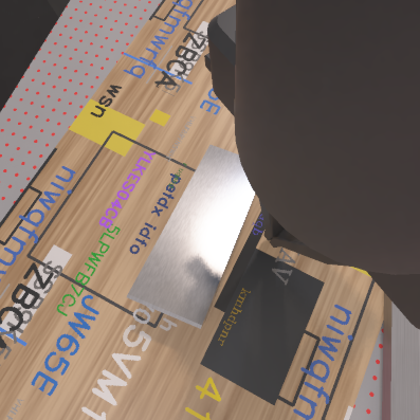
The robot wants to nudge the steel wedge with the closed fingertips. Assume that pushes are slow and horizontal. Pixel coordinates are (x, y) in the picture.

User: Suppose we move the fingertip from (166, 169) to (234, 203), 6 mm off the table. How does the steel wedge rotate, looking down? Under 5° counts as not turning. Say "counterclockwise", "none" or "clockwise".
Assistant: clockwise
